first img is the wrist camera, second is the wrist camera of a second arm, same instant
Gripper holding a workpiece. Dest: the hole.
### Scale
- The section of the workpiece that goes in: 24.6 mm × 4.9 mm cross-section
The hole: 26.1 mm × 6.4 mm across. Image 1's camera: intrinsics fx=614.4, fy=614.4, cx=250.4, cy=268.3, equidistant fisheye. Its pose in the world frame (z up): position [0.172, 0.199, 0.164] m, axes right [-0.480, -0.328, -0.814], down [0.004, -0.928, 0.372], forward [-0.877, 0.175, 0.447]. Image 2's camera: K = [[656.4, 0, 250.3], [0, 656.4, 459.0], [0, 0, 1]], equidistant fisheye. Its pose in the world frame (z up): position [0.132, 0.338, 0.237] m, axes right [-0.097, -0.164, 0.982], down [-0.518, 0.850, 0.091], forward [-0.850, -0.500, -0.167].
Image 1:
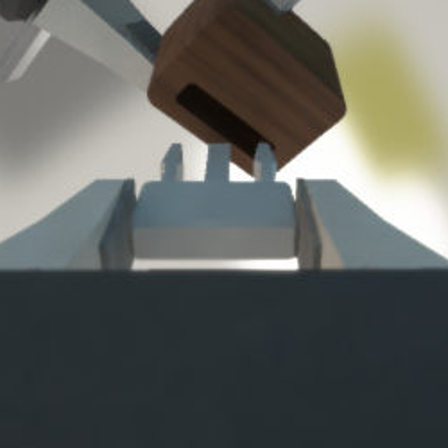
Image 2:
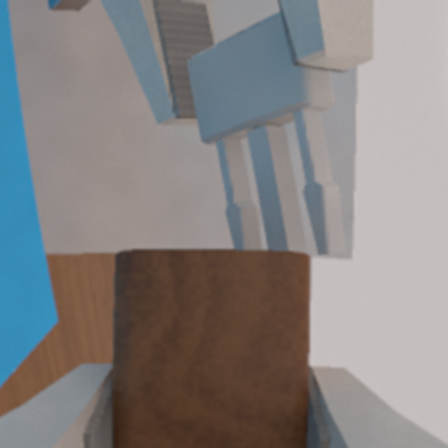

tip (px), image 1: (219, 152)
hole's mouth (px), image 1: (226, 123)
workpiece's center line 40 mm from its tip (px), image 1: (213, 234)
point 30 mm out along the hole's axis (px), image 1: (222, 208)
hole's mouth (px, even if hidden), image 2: (258, 270)
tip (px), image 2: (289, 260)
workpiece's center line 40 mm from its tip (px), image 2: (250, 50)
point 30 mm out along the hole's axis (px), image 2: (261, 112)
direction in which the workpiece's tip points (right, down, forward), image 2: [0.17, 0.94, 0.28]
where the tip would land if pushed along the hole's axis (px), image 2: (289, 274)
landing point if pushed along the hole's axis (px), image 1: (220, 146)
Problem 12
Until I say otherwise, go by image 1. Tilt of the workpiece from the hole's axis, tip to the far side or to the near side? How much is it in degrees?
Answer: far side, 15°
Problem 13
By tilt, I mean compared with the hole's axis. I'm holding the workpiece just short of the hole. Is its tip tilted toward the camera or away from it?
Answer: Away from the camera.
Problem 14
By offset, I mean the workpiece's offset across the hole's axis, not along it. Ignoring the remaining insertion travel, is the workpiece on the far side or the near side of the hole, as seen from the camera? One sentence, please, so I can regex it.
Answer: It is on the far side.
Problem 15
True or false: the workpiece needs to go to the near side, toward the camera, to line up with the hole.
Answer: True
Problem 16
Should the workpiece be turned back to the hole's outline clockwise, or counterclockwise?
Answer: clockwise
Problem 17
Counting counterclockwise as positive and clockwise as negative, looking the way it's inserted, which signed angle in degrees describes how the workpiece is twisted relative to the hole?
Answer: 42°
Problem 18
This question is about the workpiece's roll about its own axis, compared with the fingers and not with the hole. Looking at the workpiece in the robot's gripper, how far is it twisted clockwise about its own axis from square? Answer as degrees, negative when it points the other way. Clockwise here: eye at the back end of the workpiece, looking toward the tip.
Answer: 0
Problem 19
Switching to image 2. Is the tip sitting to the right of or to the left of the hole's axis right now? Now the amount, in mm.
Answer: right, 5.5 mm
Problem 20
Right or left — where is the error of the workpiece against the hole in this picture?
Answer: Right
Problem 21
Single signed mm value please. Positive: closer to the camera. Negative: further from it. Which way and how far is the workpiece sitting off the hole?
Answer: -3.4
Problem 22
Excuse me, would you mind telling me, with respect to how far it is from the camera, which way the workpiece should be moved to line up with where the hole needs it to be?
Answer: Nearer the camera
